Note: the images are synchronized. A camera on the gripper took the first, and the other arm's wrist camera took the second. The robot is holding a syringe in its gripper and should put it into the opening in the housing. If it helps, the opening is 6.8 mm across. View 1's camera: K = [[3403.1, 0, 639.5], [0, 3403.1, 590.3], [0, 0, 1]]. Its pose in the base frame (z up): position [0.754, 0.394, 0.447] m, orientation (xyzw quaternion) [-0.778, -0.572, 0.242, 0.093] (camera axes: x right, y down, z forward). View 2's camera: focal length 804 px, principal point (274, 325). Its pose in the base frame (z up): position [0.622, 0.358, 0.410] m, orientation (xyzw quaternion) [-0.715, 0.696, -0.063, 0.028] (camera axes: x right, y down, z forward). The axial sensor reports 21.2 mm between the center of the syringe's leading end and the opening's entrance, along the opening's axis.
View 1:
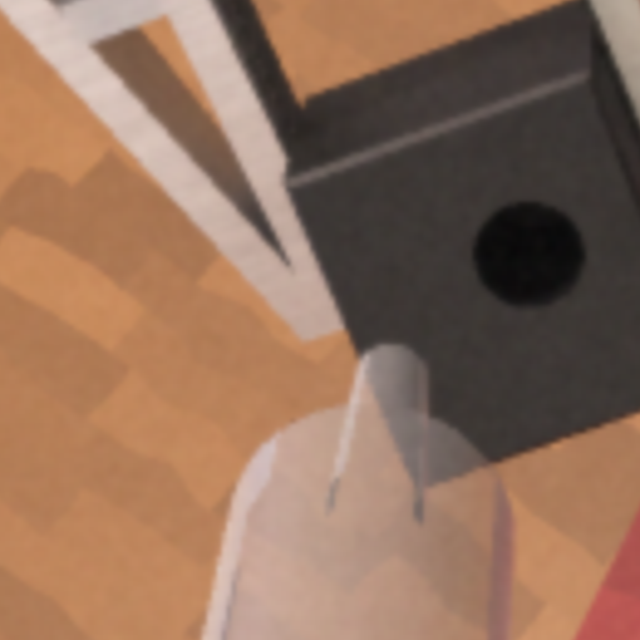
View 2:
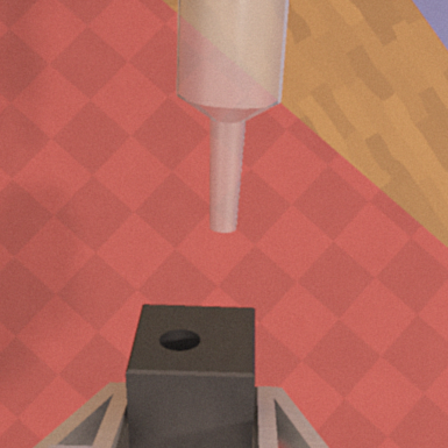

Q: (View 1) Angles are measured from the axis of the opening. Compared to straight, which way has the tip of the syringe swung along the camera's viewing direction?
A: Toward the camera
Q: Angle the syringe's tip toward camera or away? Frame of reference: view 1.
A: away
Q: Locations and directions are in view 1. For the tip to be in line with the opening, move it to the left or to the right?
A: right
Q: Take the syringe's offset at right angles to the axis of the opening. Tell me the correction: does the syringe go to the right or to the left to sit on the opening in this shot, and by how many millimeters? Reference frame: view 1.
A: To the right, 7.1 millimeters
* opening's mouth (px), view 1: (529, 255)
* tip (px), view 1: (392, 377)
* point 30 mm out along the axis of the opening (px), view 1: (520, 436)
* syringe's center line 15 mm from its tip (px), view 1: (376, 498)
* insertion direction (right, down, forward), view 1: [-0.01, -0.41, 0.91]
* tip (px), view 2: (222, 227)
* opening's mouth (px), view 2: (180, 340)
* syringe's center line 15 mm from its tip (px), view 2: (227, 125)
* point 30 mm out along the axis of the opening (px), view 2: (177, 162)
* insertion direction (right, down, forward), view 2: [-0.05, 0.86, 0.51]
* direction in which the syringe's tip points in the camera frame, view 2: [-0.07, 0.89, 0.45]
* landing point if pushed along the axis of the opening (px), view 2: (220, 349)
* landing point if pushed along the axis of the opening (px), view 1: (411, 254)
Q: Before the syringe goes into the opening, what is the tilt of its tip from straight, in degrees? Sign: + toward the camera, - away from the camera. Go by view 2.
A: +3°
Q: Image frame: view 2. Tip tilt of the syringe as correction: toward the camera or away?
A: As correction, the tip should be tilted 3° away from the camera.
